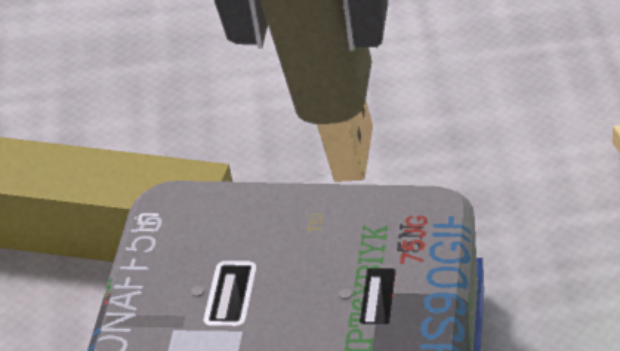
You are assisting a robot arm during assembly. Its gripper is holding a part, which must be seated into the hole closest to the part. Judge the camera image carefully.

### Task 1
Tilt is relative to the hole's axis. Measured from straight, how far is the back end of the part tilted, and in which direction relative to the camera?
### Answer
2°, away from the camera
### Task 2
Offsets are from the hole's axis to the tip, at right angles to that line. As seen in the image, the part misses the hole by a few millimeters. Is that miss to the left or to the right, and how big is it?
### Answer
To the left, 0.8 mm
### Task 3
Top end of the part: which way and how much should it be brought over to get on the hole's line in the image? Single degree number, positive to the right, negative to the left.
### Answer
7°
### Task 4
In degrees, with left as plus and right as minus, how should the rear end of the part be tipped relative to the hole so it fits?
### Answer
-7°
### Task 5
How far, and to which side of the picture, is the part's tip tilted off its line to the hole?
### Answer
7° to the right
